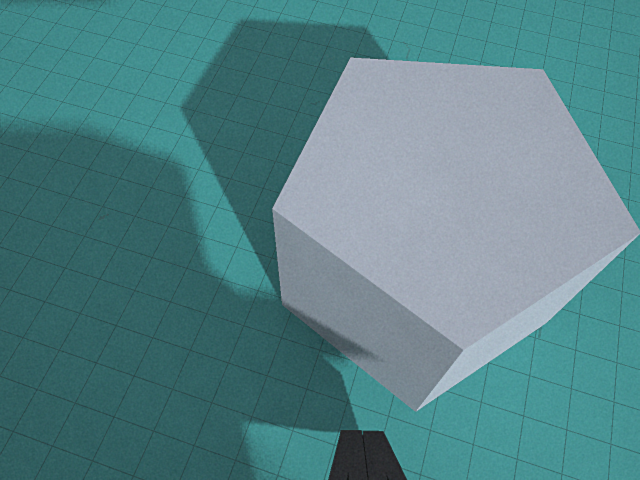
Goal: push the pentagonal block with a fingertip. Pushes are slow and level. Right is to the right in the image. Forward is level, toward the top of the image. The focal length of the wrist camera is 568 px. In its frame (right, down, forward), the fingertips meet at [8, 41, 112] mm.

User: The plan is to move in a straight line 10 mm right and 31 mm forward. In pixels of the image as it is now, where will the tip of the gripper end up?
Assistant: [399, 303]

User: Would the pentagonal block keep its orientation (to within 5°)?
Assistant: Yes.

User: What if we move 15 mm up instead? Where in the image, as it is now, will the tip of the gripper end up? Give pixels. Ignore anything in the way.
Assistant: [368, 433]
